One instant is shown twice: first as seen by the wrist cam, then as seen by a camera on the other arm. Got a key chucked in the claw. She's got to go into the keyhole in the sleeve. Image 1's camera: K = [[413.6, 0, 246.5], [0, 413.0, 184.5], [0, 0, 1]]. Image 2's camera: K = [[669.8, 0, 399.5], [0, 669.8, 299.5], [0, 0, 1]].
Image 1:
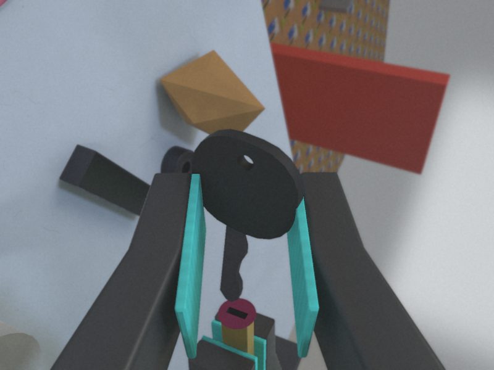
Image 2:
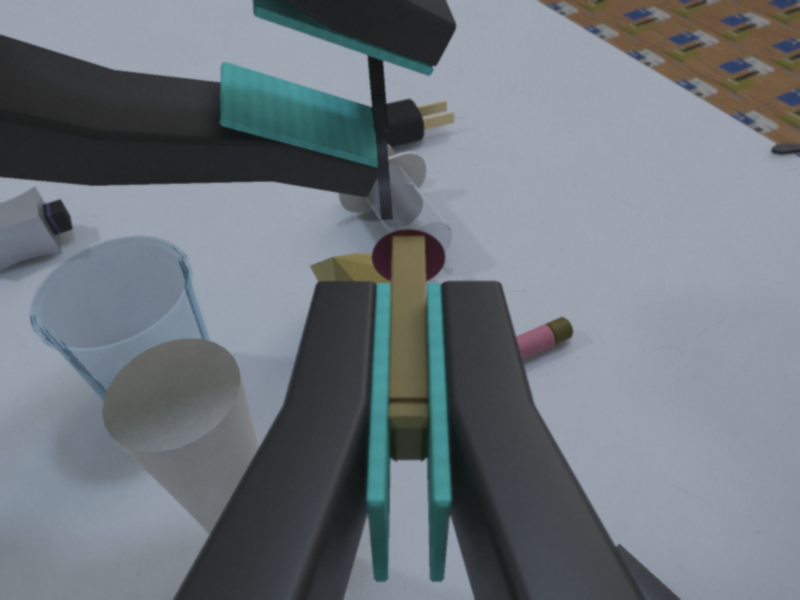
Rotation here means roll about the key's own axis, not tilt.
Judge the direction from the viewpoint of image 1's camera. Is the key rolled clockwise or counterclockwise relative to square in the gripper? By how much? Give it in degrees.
28.1 degrees clockwise
